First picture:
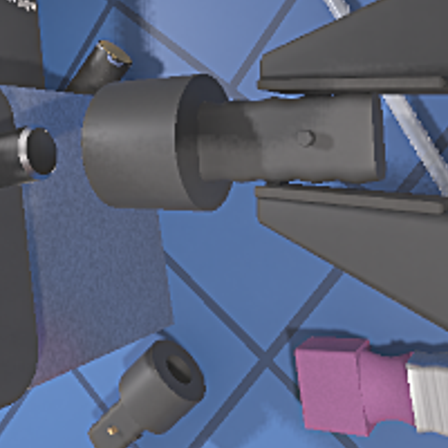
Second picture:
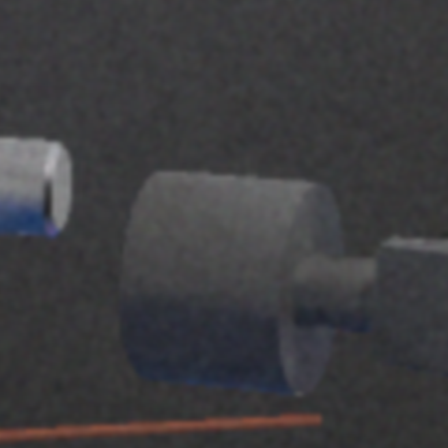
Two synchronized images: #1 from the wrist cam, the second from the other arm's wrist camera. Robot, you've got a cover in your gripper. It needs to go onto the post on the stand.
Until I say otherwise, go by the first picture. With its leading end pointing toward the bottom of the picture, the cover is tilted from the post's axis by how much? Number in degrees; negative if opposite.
-8
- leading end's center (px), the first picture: (118, 144)
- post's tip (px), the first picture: (41, 151)
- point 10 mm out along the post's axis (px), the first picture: (88, 141)
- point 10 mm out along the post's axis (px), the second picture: (156, 196)

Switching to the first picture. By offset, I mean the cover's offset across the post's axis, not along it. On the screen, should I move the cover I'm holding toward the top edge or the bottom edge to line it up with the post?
top

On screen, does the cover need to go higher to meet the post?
Yes
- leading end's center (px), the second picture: (154, 275)
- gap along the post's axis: 10 mm

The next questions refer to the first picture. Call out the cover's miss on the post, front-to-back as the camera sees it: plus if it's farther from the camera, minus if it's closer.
+8 mm

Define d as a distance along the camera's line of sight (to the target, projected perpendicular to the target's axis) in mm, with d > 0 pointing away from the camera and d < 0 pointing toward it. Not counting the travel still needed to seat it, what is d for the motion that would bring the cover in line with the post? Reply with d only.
-8
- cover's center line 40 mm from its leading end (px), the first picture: (364, 137)
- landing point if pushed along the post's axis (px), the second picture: (57, 268)
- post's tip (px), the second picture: (61, 189)
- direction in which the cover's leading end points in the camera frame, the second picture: [-0.95, -0.13, 0.29]
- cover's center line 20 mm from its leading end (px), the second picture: (340, 292)
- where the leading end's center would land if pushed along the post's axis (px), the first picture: (71, 154)
